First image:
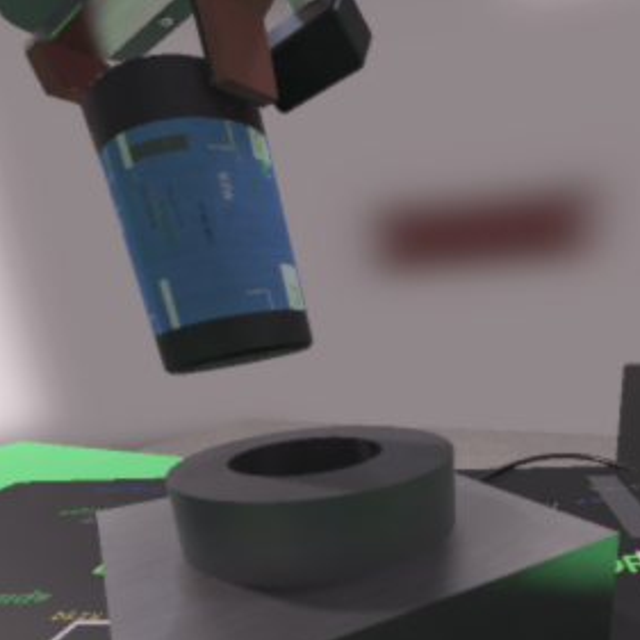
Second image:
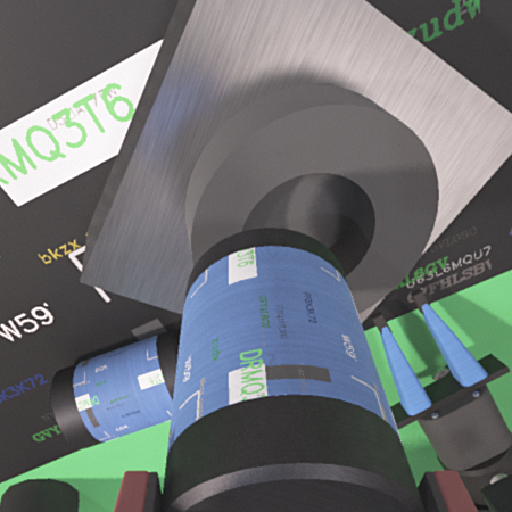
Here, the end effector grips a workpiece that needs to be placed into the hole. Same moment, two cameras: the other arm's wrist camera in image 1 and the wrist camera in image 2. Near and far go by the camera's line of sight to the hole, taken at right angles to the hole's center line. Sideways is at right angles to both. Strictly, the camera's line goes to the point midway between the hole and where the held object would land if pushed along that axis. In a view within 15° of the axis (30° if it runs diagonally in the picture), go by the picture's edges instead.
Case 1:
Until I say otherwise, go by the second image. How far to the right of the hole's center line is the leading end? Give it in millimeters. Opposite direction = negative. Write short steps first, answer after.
Leading end at (265, 295), hole at (308, 240)
Gap along the axis ≈ 37.2 mm
Pushed straight in, it lands at (246, 244)
Its miss has a component of 57.5 px to the left
Scale that way ≈ 2.27 px/mm
Offset = 57.5 / 2.27 = 25.3 mm
Answer: -25.3
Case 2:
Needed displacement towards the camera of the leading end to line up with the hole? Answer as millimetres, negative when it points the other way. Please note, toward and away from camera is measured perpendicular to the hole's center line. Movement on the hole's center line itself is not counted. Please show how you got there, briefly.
The second image: leading end at (265, 295), hole at (308, 240)
The first image: leading end at (242, 361), hole at (306, 454)
Let g be the gap along the axis, d the offset away from the second image's camera, and s the offset to the right in the second image
s ≈ -25.4 mm
In the second image it looks 9.9 mm out along the axis: 0.58 g + 0.81 d + 0.08 s = 9.9
In the first image it looks 40.6 mm out along the axis: 0.97 g - 0.23 d - 0.07 s = 40.6
Solving: g = 37.2 mm, d = -11.9 mm
Answer: -11.9
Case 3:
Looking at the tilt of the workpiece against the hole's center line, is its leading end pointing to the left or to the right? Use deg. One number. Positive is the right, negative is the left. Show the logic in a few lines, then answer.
Leading end at (265, 295)
50 mm back along its center line: (275, 396)
If it were straight, that would be at (301, 395)
The difference has a component of 23.2 px to the left
At about 3.32 px/mm, that's 23.2 / 3.32 = 7.0 mm
Its tail end leans asin(7.0 / 50) = 8° that way, so its leading end points to the right
Answer: 8
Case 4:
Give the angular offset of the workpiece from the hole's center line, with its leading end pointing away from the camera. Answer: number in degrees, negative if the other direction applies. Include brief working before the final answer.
If it were straight, the workpiece would be seen about 40° from end-on
It's seen about 37° from end-on
Its tail end leans 40 - 37 = 3° nearer to the camera, so its leading end points further from the camera
Answer: 3
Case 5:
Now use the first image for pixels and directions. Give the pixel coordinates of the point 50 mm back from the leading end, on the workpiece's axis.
(207, 230)
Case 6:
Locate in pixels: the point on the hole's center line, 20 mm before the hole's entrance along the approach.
(299, 405)
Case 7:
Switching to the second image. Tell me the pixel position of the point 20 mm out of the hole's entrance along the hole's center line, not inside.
(321, 264)
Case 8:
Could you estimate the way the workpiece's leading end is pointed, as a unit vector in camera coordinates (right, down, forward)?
[0.00, -0.64, 0.76]
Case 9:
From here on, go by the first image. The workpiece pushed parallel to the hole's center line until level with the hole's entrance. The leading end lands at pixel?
(256, 449)
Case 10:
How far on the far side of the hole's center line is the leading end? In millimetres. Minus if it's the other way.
19.8
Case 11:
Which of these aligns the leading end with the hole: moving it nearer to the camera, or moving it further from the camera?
Nearer
